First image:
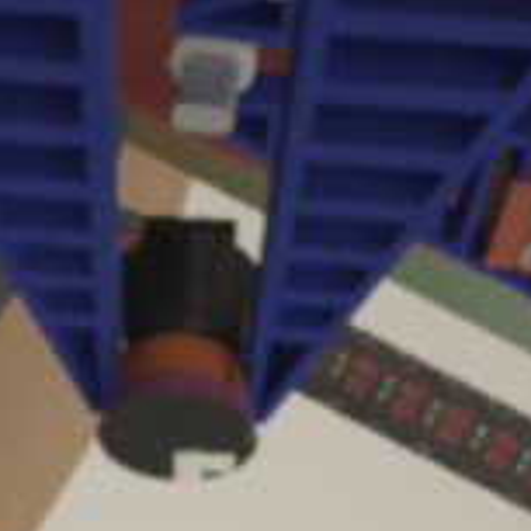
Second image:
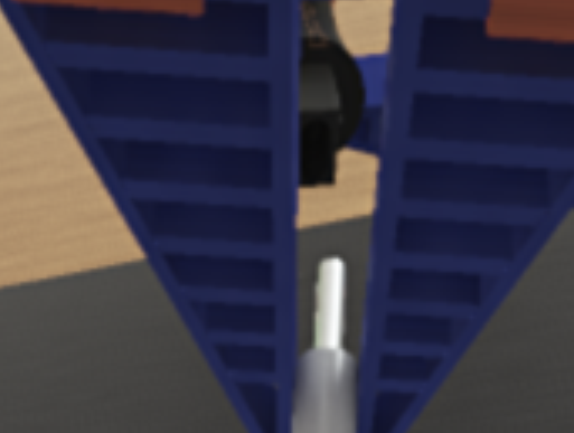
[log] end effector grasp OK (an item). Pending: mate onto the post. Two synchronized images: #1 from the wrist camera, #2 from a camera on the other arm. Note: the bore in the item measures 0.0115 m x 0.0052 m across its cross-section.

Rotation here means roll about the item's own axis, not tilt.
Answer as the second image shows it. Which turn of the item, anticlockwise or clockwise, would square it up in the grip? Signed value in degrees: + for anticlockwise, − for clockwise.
1
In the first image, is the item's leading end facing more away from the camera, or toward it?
Away
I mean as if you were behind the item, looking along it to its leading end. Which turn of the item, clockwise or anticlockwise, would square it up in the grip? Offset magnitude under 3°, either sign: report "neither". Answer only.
neither
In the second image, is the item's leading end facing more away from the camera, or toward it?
Toward
